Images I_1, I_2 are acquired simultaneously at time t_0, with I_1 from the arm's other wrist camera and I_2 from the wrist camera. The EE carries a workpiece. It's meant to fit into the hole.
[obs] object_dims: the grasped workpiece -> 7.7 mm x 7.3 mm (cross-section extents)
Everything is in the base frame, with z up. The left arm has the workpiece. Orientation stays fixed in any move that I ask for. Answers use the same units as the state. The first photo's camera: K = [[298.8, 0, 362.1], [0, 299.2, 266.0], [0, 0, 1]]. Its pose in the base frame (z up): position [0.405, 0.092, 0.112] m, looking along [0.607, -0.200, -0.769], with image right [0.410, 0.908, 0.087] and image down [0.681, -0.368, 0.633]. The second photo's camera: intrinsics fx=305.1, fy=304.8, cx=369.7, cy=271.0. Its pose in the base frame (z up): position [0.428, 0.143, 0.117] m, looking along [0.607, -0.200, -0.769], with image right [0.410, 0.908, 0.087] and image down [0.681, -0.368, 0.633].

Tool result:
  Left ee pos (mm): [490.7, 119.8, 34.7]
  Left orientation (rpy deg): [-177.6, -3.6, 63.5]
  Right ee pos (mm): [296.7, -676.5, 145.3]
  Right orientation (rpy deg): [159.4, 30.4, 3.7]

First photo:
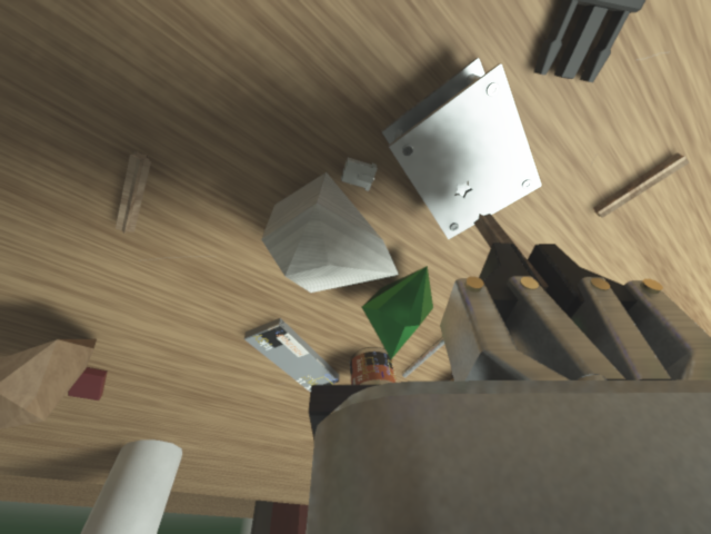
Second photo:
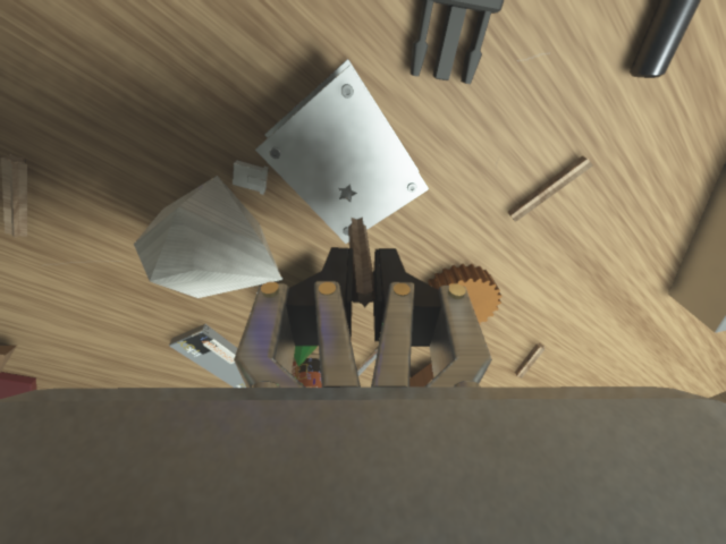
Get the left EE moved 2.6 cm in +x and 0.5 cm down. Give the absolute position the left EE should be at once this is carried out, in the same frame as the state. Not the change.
[516.7, 119.8, 29.7]
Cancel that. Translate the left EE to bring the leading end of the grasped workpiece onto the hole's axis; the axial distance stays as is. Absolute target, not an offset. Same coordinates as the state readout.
[484.2, 119.0, 34.7]
